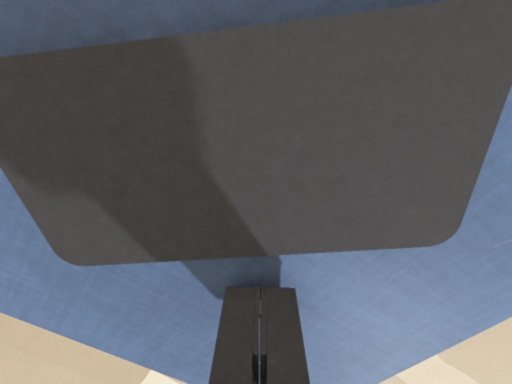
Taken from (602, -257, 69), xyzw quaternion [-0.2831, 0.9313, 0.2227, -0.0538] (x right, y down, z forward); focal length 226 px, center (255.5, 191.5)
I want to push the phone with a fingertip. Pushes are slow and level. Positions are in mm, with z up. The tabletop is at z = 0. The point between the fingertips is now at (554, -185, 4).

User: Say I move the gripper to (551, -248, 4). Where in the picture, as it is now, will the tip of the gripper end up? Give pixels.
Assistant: (377, 202)

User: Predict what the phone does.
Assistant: It slides, and turns counterclockwise by about 20° (seen from above).
